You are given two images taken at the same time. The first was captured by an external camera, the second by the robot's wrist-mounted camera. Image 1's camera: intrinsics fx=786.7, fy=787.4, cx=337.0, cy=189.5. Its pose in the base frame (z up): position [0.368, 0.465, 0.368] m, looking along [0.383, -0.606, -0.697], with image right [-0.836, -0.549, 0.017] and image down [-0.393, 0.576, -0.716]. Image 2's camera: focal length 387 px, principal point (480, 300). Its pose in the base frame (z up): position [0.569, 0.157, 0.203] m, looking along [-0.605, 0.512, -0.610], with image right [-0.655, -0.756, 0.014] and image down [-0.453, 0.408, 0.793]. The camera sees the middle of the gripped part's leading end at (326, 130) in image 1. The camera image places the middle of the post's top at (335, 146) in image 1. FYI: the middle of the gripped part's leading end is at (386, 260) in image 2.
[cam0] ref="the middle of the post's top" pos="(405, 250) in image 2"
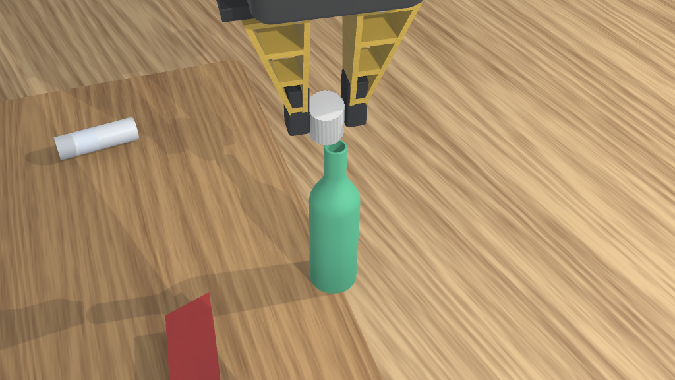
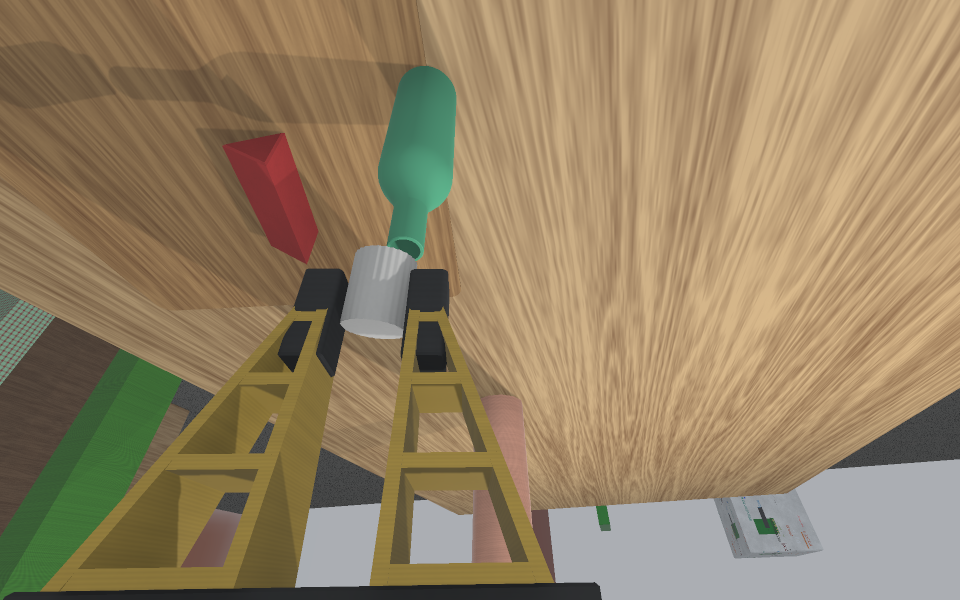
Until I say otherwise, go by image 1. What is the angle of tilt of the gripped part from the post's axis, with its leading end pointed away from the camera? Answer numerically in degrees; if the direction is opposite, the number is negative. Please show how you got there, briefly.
Leading end at (326, 130)
20 mm back along its center line: (325, 105)
If it were straight, that would be at (326, 96)
The difference has a component of 7.6 px towards the camera
At about 1.36 px/mm, that's 7.6 / 1.36 = 5.6 mm
Its back end leans asin(5.6 / 20) = 16° that way, so its leading end points away from the camera
=> +16
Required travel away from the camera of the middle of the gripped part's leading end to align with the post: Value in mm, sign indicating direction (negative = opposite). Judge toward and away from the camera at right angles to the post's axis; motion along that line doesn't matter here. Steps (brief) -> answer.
Image 1: leading end at (326, 130), post at (335, 146)
Image 2: leading end at (386, 260), post at (405, 250)
Let g be the gap along the axis, d the offset away from image 1's camera, and s the offset to the right in image 1
s ≈ -4.6 mm
In image 1 it looks 7.4 mm out along the axis: 0.75 g + 0.66 d + 0.01 s = 7.4
In image 2 it looks 3.6 mm out along the axis: 0.72 g - 0.69 d + 0.02 s = 3.6
Solving: g = 7.6 mm, d = 2.6 mm
=> -2.6
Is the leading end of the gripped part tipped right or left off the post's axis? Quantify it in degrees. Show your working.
Leading end at (326, 130)
20 mm back along its center line: (325, 105)
If it were straight, that would be at (326, 96)
The difference has a component of 0.5 px left
At about 2.21 px/mm, that's 0.5 / 2.21 = 0.2 mm
Its back end leans asin(0.2 / 20) = 1° that way, so its leading end points right
=> Right, 1°
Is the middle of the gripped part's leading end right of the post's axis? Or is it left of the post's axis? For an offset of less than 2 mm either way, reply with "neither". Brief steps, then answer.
Leading end at (326, 130), post at (335, 146)
Gap along the axis ≈ 7.6 mm
Pushed straight on, it lands at (326, 142)
Its miss has a component of 9.6 px left
Scale that way ≈ 2.09 px/mm
Offset = 9.6 / 2.09 = 4.6 mm
=> Left
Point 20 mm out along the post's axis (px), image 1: (336, 113)
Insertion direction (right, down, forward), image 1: [-0.02, 0.72, 0.70]
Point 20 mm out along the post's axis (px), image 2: (397, 304)
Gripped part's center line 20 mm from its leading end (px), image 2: (373, 329)
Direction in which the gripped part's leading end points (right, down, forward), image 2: [0.08, -0.92, 0.37]
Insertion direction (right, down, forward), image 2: [-0.01, -0.79, 0.61]
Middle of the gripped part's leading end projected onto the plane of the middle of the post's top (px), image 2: (390, 241)
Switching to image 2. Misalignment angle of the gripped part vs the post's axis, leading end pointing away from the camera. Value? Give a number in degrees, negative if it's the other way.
-16
